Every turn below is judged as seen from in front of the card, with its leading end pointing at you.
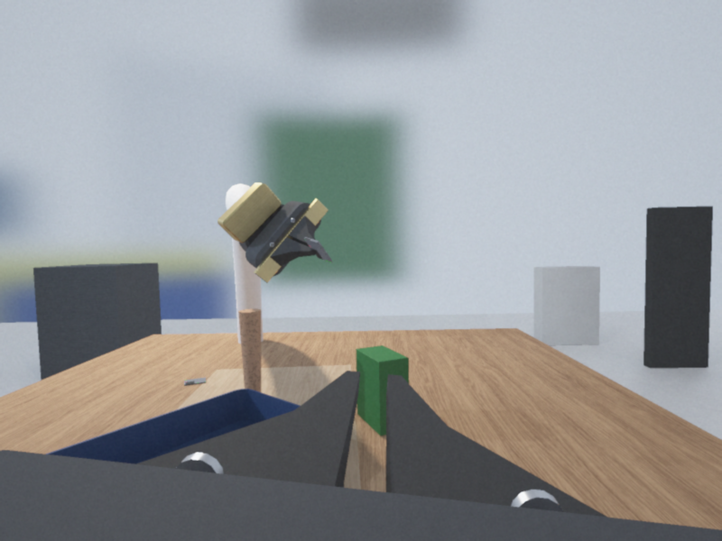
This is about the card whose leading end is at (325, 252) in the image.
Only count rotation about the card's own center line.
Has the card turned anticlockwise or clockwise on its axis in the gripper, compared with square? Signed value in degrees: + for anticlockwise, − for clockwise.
-11
